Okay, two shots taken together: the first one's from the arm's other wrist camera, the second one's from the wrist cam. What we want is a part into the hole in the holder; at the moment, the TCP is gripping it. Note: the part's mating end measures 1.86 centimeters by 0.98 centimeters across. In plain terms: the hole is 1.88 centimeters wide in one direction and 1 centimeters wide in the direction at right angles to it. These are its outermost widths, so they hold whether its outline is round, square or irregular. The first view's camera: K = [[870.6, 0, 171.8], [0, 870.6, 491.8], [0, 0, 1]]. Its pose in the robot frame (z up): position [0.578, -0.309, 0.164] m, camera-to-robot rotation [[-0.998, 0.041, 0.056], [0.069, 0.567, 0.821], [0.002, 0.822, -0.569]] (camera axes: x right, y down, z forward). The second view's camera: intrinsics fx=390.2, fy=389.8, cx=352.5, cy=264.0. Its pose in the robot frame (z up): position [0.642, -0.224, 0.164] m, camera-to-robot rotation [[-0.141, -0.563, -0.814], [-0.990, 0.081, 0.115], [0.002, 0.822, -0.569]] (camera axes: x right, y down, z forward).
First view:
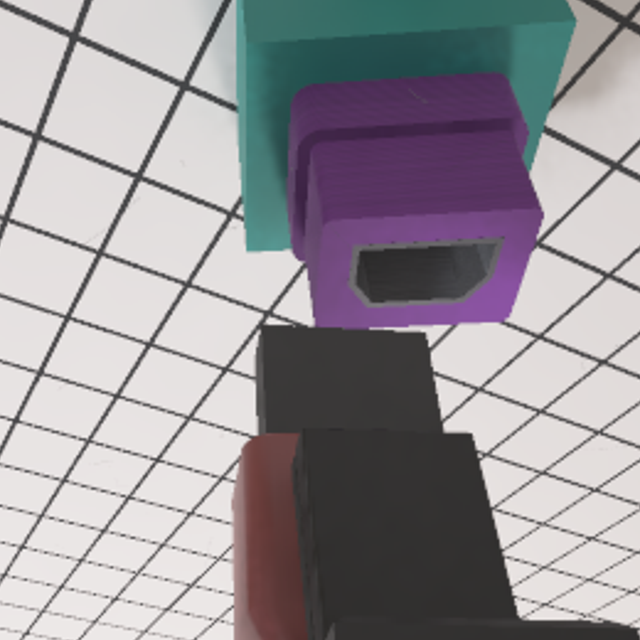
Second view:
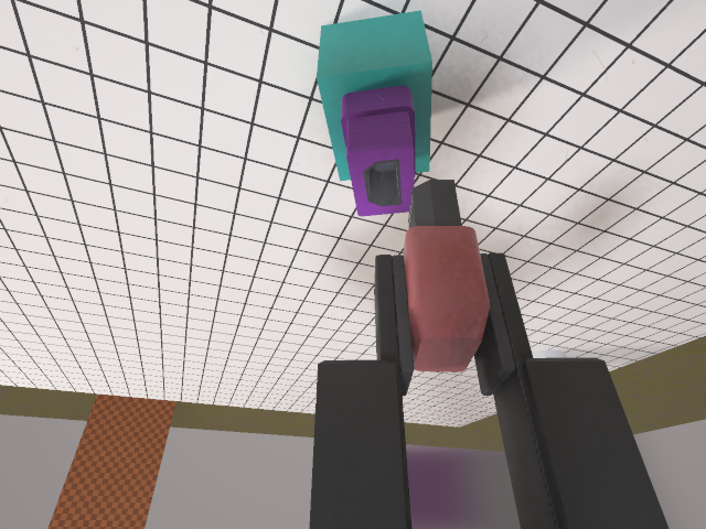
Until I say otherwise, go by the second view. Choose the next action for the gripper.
Roll the part 7 degrees counterclockwise, as seen from its tail end. Move the part 12.7 mm left and 15.8 mm away from the camera. Then guide it straight in.
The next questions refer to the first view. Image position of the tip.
[334, 355]
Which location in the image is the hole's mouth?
[421, 274]
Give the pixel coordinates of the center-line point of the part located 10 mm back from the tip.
[341, 424]
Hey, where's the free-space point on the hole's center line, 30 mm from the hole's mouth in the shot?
[461, 437]
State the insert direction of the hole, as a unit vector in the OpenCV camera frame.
[0.00, -0.82, 0.57]
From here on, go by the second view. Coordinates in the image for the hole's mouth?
[383, 185]
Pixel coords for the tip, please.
[428, 206]
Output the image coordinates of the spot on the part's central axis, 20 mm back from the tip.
[435, 268]
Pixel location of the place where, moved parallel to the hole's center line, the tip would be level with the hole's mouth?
[418, 141]
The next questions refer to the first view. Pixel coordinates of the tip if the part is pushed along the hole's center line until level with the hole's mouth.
[313, 211]
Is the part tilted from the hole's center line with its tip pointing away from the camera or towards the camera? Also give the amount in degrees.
1 degree towards
